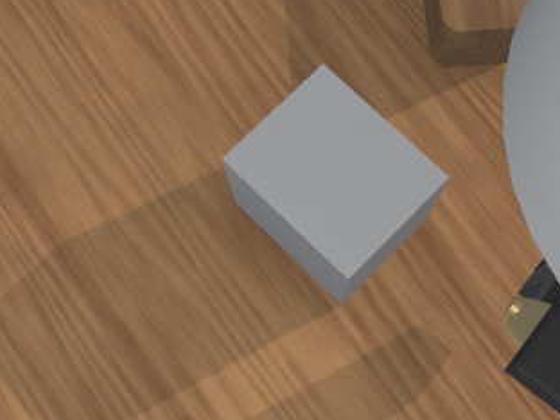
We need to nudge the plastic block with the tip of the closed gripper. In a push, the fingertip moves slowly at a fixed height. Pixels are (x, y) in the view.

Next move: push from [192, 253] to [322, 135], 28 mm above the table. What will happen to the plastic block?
It slides, and turns clockwise by about 40° (seen from above).
